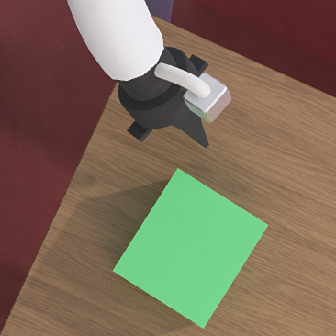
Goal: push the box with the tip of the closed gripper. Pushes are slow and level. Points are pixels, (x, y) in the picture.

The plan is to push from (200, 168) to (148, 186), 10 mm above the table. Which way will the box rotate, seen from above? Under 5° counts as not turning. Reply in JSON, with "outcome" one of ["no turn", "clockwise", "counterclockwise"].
{"outcome": "counterclockwise"}
